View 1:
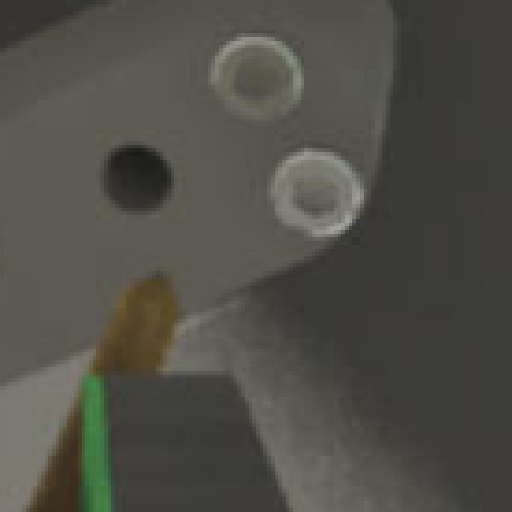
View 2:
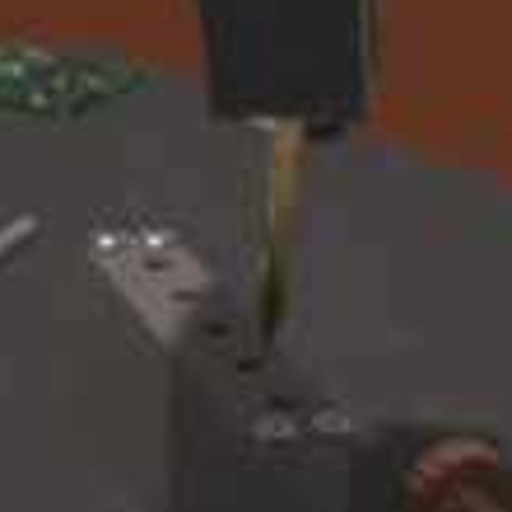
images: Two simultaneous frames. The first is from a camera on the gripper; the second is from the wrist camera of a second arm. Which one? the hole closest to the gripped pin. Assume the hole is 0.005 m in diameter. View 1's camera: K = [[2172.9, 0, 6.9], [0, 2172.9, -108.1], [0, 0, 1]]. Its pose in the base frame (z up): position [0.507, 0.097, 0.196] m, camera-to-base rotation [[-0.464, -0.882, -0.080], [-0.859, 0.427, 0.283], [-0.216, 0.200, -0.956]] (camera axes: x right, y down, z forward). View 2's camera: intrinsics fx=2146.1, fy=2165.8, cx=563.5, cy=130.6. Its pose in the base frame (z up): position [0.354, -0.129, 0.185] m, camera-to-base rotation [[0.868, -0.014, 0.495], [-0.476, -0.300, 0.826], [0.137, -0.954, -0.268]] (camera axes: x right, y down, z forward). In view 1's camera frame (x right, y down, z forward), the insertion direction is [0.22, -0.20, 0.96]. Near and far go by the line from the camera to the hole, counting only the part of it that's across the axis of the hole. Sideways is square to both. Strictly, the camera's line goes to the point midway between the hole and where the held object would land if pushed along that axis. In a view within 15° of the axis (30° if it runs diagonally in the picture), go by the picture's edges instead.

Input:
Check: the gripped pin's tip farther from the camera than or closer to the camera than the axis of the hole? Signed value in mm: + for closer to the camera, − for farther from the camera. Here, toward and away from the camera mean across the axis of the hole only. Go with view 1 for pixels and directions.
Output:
-1.5

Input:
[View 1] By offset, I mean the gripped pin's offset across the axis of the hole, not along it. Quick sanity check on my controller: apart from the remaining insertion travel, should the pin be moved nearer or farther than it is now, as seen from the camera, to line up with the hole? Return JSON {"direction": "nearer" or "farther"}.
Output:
{"direction": "nearer"}
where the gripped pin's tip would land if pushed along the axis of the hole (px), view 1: x=184, y=223
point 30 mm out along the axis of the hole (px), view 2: x=303, y=209

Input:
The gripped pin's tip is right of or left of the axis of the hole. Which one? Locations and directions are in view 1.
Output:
right

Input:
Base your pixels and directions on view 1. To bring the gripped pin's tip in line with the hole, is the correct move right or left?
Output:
left
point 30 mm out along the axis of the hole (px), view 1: x=49, y=358
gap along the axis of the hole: 9.5 mm
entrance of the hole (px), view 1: x=136, y=179
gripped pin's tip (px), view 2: x=266, y=349
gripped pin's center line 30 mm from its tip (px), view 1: x=74, y=496
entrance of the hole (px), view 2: x=282, y=403
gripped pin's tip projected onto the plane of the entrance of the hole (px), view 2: x=259, y=410
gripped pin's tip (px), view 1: x=163, y=275

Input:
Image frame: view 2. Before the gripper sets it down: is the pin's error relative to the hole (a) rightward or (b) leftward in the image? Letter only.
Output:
b
